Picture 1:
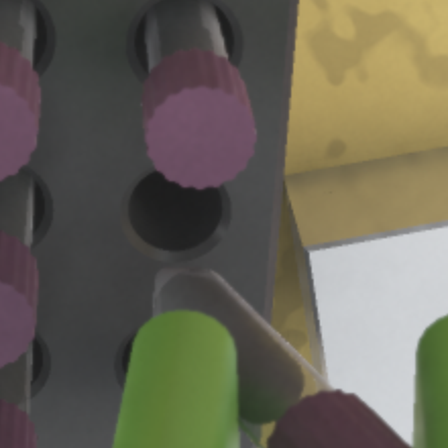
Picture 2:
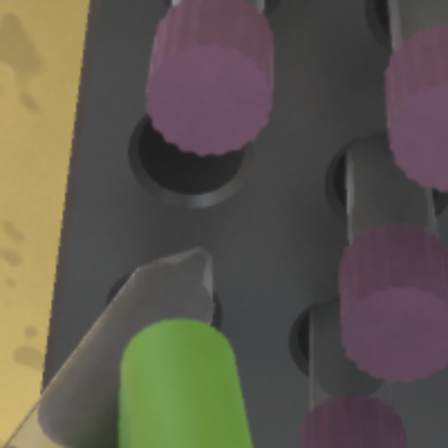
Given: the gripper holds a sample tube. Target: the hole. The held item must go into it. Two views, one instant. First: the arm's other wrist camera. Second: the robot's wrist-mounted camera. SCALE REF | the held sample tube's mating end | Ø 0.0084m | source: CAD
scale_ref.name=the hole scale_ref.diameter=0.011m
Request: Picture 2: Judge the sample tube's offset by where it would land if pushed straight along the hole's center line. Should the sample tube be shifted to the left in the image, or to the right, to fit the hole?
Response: It should be shifted to the left.

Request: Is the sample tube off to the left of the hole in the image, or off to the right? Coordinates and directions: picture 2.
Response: It's off to the right.

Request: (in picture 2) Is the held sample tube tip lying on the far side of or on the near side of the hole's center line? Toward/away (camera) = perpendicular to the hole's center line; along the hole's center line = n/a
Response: Far side

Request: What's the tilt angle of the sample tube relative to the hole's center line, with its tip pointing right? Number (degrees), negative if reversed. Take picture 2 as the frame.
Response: 19

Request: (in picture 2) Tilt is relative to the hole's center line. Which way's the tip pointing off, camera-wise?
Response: Toward the camera.

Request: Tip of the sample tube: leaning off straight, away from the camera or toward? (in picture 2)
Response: Toward

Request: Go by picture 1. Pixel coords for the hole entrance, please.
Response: (176, 213)

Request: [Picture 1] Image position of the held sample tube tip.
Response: (164, 277)

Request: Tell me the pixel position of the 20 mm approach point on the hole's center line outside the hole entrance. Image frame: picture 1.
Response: (186, 296)

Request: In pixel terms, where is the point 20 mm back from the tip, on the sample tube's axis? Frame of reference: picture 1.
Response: (241, 360)

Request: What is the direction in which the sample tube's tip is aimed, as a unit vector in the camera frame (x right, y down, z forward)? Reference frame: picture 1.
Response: [-0.45, -0.36, 0.82]

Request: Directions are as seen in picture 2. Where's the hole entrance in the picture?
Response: (190, 154)

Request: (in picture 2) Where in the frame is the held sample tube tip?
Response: (201, 257)

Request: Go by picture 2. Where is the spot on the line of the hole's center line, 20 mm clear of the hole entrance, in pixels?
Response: (178, 260)

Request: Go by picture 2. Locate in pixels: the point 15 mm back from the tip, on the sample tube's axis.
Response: (137, 346)

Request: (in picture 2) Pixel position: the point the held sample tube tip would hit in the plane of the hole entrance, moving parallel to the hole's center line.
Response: (209, 164)

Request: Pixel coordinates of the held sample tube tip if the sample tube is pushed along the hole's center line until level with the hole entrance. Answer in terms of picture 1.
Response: (157, 205)

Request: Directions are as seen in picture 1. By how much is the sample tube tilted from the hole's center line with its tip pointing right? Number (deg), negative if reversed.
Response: -19

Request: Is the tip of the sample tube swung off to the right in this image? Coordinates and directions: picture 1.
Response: No.

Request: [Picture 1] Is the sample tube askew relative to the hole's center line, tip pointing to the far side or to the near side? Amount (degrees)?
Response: 1 degree to the far side
